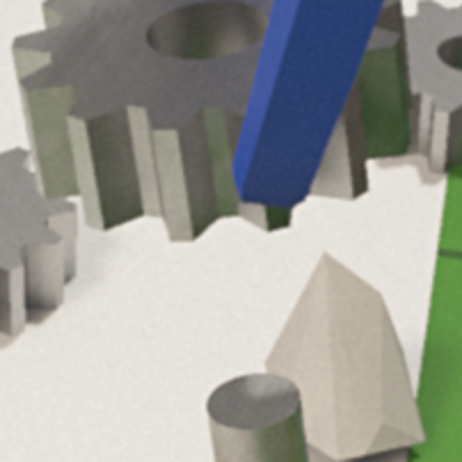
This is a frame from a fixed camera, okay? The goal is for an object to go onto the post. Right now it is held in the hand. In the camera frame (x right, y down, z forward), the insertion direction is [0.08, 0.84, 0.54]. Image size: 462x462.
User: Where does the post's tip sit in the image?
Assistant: (253, 400)
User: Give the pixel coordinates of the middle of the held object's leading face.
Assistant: (222, 137)
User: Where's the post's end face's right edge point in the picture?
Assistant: (300, 393)
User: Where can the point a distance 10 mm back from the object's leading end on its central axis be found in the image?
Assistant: (211, 56)
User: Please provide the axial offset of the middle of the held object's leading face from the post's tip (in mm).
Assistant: 35 mm
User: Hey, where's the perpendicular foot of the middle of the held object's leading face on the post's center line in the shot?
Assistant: (215, 138)
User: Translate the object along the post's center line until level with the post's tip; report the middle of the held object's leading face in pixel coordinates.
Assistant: (259, 399)
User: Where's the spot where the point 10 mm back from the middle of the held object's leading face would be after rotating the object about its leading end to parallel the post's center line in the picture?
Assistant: (211, 56)
